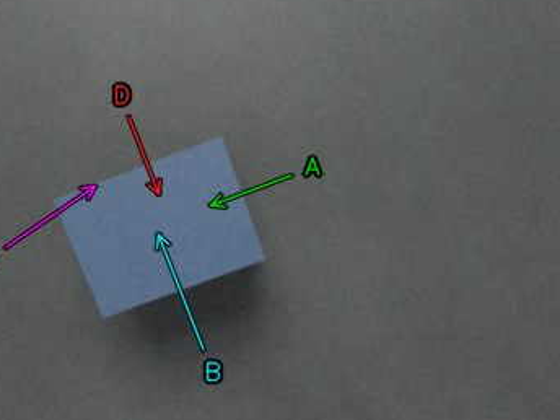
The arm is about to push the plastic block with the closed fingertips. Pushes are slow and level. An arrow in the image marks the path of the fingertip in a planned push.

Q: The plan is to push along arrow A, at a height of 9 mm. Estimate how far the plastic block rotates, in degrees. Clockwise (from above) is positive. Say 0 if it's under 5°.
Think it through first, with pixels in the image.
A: The push goes from [291, 175] to [210, 205].
In the image, it goes mostly left.
The center of mass is at [167, 223]. Projected to the push's height, it's at [170, 219].
The push's line passes through the center of mass.
Pushing left, through the center of mass, slides it with almost no turn.
Answer: 0
